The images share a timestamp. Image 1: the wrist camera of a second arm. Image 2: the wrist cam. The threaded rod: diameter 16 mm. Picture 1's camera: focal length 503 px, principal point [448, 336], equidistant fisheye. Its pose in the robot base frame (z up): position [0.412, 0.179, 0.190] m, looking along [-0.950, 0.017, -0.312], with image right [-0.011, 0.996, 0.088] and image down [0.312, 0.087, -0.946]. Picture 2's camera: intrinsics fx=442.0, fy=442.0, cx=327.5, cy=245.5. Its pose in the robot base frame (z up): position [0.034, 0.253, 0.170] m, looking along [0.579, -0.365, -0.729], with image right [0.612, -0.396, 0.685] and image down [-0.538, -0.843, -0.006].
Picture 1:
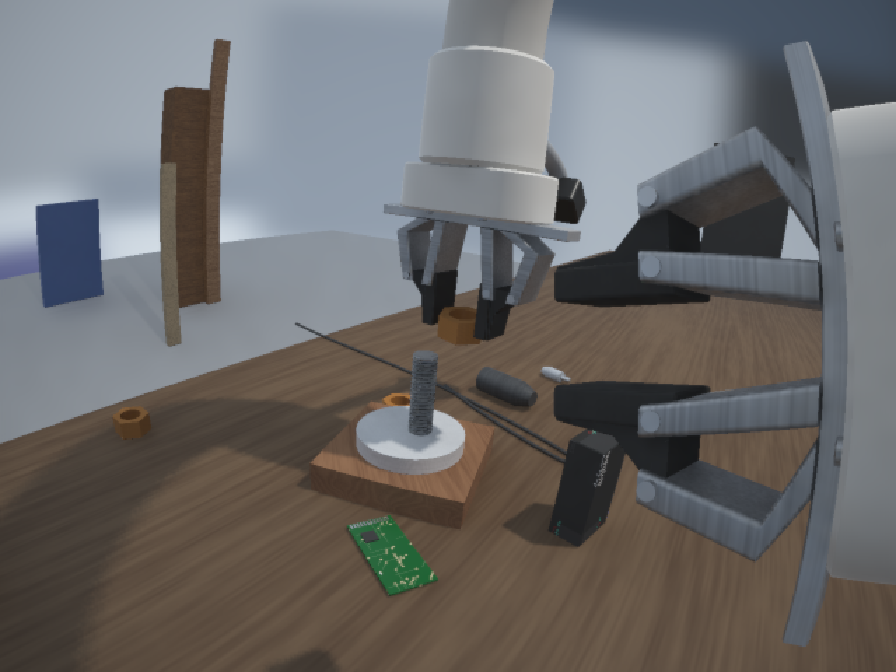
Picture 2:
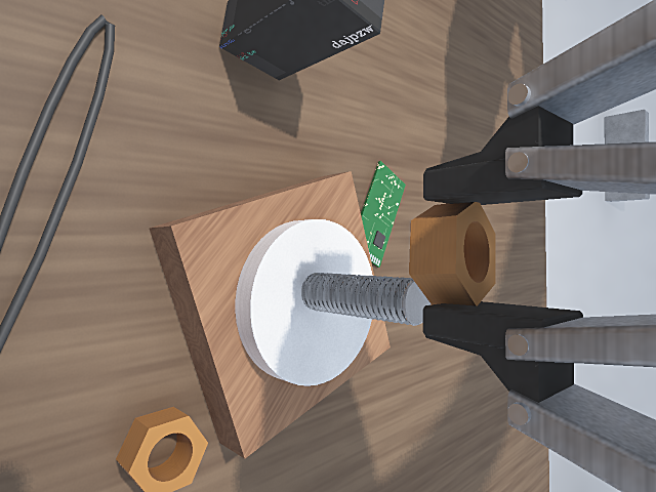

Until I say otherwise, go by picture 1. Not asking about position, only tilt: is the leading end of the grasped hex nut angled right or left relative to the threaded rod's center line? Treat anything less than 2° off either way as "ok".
ok

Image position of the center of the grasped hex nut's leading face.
[461, 335]

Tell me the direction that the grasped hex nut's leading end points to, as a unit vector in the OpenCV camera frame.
[-0.08, 0.91, 0.41]

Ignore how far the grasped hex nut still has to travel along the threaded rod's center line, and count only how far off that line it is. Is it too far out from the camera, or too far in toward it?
Too far out from the camera, 2 mm.

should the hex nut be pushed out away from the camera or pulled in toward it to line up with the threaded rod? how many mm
pulled in toward the camera, 2 mm

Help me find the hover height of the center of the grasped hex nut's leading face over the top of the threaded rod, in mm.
13

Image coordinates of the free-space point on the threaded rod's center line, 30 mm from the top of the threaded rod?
[429, 306]

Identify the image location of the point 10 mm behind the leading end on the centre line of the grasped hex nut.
[462, 320]

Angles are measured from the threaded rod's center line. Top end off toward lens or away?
toward

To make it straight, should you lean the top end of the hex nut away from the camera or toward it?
away

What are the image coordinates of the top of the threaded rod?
[425, 354]

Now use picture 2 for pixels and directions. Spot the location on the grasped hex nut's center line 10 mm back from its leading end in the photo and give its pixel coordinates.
[464, 252]

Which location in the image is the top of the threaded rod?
[418, 302]

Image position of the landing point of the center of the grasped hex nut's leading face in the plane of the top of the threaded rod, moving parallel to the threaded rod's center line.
[395, 253]

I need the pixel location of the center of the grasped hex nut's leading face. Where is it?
[432, 254]

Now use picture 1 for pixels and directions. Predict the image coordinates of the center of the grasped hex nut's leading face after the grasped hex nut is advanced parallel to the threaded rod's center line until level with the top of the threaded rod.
[458, 356]

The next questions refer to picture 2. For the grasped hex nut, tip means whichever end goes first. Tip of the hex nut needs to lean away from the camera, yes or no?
Yes

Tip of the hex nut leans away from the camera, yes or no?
No

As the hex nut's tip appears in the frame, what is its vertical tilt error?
Tip tilted down
